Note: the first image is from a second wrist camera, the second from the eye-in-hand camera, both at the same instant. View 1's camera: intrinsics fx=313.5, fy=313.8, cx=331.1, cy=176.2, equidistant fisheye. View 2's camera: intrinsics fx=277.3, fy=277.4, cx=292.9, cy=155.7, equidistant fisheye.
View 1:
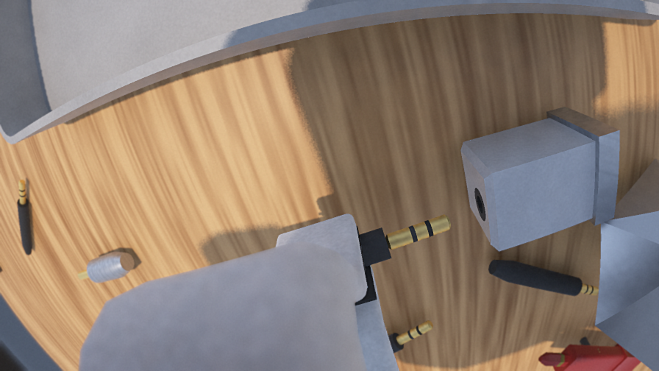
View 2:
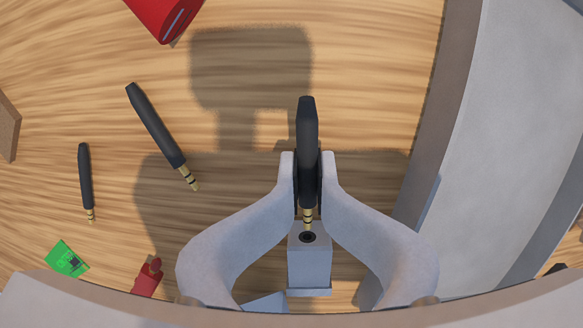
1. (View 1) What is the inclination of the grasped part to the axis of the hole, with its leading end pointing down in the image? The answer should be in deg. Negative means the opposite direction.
-5
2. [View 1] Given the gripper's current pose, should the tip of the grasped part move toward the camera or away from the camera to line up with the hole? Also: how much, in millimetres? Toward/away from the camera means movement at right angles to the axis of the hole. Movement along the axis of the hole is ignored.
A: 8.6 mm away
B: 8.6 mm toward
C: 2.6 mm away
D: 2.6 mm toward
C
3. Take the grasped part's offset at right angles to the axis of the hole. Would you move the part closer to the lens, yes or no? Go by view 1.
No
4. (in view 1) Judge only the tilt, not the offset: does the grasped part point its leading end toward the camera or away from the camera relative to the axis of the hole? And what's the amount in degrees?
6° away
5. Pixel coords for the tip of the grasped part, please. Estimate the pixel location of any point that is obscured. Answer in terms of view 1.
(448, 221)
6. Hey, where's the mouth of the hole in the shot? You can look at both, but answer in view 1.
(480, 204)
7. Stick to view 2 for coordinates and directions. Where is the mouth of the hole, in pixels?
(307, 236)
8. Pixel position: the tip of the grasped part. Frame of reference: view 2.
(307, 227)
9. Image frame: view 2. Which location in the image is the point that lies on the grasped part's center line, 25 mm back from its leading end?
(307, 179)
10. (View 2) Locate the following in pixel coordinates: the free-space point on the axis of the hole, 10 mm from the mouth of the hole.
(307, 219)
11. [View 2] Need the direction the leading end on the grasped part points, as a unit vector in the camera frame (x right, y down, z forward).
[0.04, 0.83, 0.56]
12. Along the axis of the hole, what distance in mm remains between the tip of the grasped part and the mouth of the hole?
8.2 mm
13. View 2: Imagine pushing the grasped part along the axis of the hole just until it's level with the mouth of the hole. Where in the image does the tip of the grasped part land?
(307, 241)
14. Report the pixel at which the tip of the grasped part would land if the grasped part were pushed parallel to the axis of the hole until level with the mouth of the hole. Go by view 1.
(484, 211)
